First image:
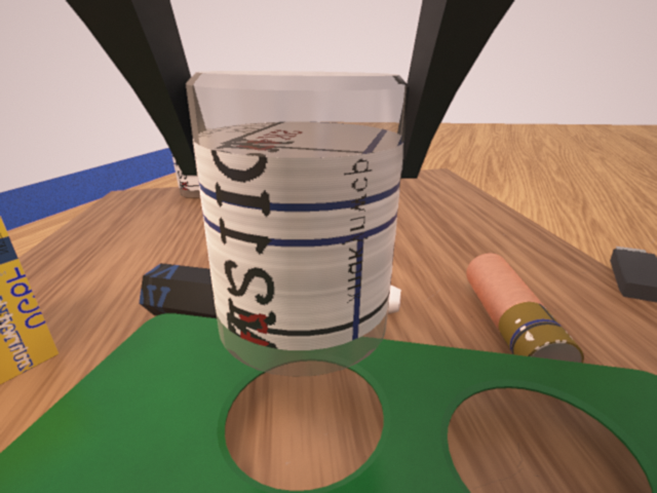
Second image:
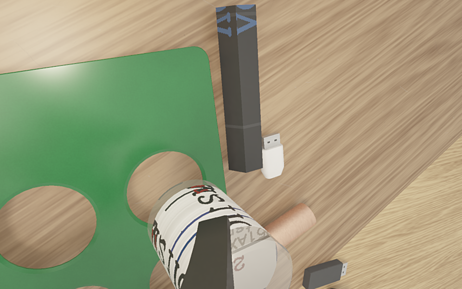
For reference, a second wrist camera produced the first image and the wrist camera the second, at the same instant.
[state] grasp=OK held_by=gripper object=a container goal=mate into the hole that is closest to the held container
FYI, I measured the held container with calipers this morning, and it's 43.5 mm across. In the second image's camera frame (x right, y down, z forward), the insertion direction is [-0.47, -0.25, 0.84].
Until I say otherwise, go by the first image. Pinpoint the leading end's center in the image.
x=303, y=322
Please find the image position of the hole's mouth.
x=304, y=410
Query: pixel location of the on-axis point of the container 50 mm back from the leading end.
x=300, y=128
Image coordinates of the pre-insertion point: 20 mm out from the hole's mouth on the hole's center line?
x=299, y=358
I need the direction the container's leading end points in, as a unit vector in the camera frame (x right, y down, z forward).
[-0.01, 0.90, 0.43]
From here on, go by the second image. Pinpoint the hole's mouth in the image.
x=167, y=189
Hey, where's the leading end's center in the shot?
x=187, y=216
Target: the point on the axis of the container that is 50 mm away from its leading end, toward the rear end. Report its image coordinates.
x=235, y=277
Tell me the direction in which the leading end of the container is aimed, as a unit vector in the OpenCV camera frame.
[-0.49, -0.30, 0.82]
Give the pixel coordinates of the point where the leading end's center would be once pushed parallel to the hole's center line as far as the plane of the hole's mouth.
x=168, y=192
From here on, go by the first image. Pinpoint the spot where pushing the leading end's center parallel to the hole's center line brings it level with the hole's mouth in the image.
x=311, y=411
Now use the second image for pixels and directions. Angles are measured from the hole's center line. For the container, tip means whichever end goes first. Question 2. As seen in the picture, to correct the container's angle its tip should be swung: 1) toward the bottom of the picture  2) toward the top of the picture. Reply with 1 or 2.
1
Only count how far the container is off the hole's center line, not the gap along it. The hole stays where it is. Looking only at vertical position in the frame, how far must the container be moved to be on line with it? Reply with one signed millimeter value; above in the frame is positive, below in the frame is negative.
+2 mm
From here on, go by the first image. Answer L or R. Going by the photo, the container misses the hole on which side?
R
